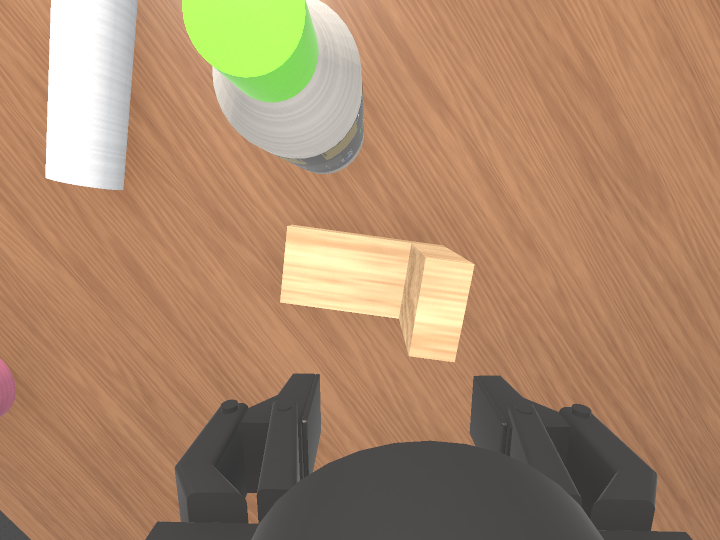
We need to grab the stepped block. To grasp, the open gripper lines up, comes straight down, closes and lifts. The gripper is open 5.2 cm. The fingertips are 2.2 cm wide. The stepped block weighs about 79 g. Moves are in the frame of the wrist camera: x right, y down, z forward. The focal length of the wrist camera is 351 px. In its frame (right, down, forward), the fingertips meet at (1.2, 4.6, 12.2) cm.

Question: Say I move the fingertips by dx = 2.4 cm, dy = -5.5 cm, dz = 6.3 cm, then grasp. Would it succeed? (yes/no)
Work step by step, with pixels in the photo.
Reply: Open fingertips: (380, 252) and (479, 253)
Their height above the table: 4.9 cm
Way in: clear.
The fingers overlap it by 2.0 cm from their tips.
Width at the pads: 2.3 cm
Once gripped, the pads press on it head-on.
Weight: about 79 g
Center of mass: (392, 283), 2.9 cm horizontally from the middle of where it's gripped
The pads can hold that.
Answer: yes

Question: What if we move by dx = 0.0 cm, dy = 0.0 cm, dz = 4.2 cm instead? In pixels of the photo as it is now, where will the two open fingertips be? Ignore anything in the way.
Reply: (330, 368) and (442, 369)

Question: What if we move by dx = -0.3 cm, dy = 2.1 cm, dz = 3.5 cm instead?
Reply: (322, 419) and (439, 421)
